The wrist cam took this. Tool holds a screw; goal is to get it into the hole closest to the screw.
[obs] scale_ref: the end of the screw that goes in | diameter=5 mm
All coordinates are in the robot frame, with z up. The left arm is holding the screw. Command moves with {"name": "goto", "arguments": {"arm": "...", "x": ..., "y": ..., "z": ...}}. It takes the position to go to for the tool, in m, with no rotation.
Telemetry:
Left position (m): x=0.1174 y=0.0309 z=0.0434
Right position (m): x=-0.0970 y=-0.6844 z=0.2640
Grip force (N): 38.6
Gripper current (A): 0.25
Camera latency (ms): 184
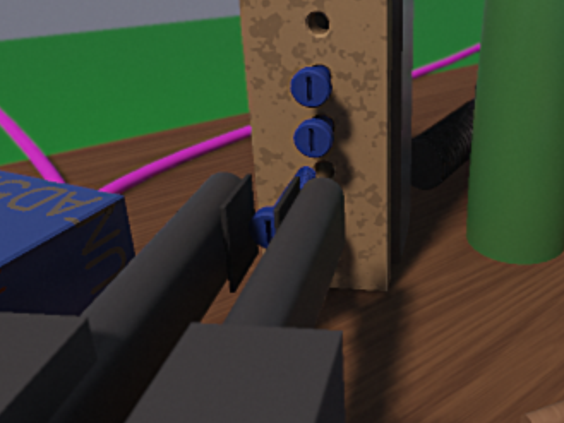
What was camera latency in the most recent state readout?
184 ms
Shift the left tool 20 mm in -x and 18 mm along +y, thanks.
{"name": "goto", "arguments": {"arm": "left", "x": 0.0974, "y": 0.0489, "z": 0.0434}}
